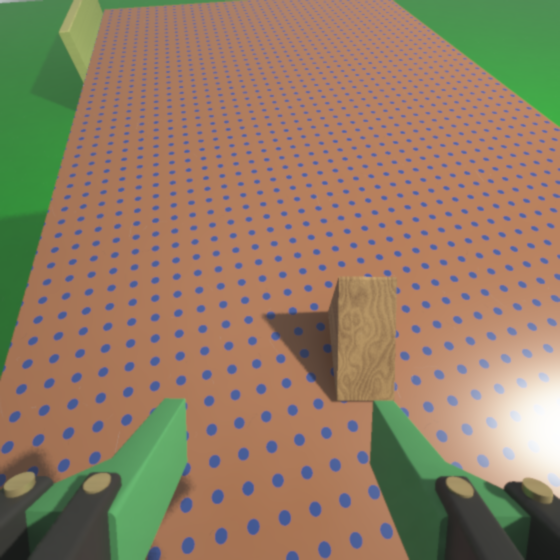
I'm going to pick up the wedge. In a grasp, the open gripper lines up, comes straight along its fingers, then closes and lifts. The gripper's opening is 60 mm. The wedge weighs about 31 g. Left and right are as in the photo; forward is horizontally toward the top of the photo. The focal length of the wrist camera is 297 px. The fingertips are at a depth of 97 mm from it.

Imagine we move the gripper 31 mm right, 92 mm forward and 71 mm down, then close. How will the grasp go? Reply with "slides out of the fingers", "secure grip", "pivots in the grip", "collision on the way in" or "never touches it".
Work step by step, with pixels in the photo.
Open fingertips: (280, 295) and (366, 296)
Their height above the table: 13 mm
Way in: a finger hits the wedge at (381, 323).
Answer: collision on the way in
